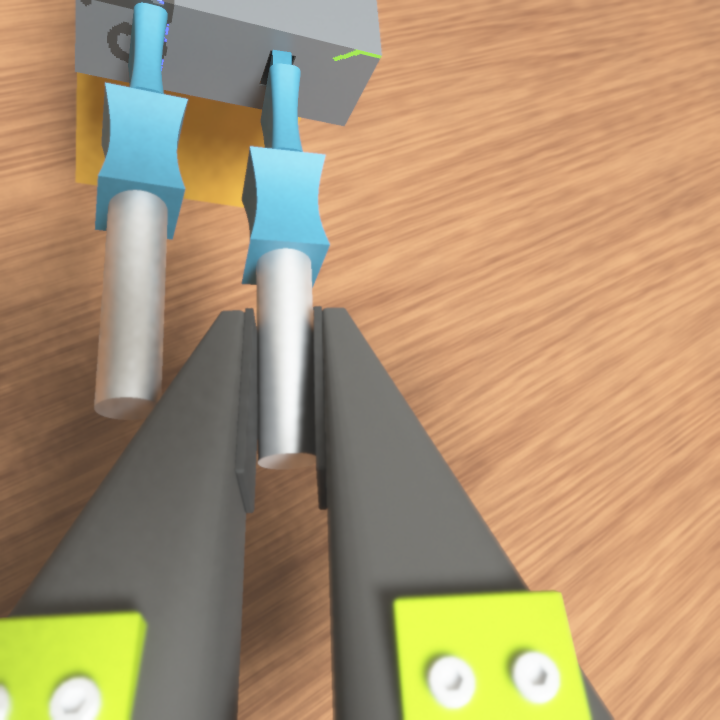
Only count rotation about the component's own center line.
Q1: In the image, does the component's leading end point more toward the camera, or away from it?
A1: away

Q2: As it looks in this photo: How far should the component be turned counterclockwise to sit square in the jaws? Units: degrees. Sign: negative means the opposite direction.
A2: 12
